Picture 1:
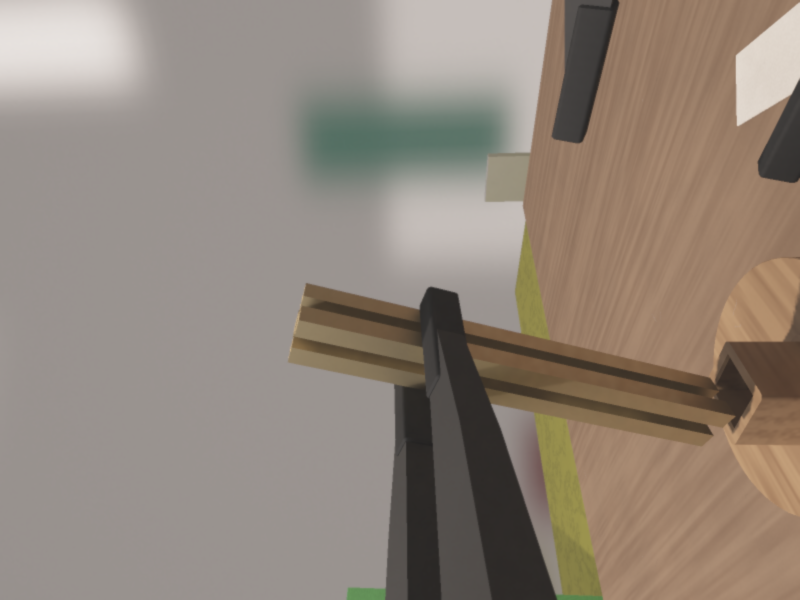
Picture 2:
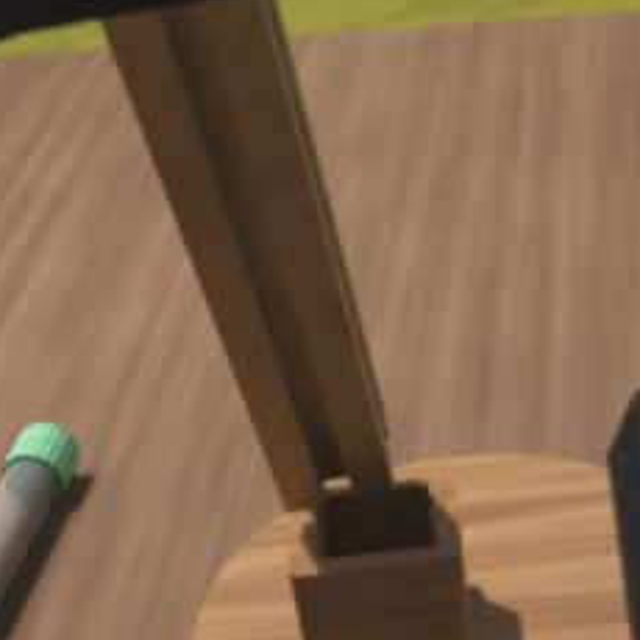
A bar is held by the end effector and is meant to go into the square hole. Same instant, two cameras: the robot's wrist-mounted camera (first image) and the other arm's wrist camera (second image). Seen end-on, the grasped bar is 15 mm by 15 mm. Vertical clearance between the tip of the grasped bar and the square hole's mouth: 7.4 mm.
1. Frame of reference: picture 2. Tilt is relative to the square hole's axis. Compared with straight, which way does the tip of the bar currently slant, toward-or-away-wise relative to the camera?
Away from the camera

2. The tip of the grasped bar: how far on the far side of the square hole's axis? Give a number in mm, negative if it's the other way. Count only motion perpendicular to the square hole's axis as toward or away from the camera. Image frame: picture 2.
4.5

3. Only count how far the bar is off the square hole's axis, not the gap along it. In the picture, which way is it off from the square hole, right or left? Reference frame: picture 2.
left

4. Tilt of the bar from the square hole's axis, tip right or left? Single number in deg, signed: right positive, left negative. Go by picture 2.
5

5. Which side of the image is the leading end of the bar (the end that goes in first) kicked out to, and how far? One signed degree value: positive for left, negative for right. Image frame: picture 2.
-5°
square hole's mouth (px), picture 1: [730, 392]
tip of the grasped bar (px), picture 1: [706, 411]
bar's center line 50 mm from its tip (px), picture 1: [561, 380]
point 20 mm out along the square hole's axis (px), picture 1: [662, 392]
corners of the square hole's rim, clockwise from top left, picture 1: [728, 356], [751, 395], [732, 428], [711, 389]
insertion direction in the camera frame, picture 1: [1.00, -0.01, -0.08]
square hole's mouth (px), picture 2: [374, 517]
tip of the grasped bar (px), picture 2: [336, 459]
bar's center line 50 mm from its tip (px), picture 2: [252, 194]
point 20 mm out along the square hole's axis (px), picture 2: [355, 392]
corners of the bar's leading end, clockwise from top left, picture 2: [279, 426], [385, 407], [396, 494], [286, 513]
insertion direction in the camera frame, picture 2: [0.09, 0.80, 0.59]
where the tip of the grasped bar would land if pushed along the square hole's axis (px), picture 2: [343, 504]
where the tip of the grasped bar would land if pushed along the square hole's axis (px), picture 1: [731, 412]

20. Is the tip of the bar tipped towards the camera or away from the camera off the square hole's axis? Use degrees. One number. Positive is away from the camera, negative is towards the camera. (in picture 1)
18

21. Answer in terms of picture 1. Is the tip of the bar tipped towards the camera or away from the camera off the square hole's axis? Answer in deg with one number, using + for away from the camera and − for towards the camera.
18
